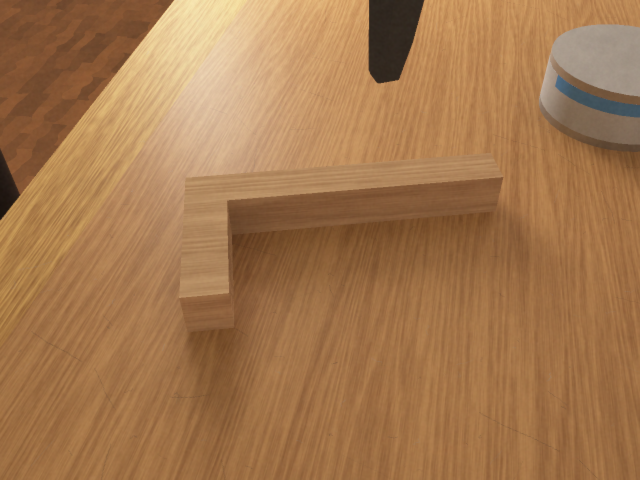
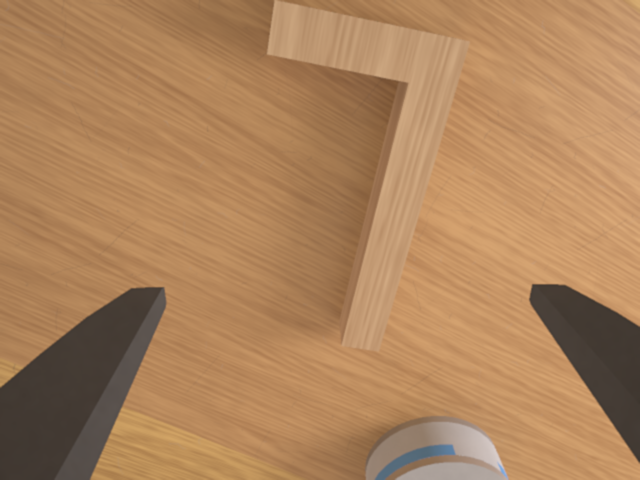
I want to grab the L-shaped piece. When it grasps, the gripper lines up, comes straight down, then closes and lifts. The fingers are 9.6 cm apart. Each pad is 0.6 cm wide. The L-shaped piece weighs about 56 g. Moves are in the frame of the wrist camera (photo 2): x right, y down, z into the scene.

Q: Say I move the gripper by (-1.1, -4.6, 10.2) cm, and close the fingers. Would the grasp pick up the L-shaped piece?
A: No.
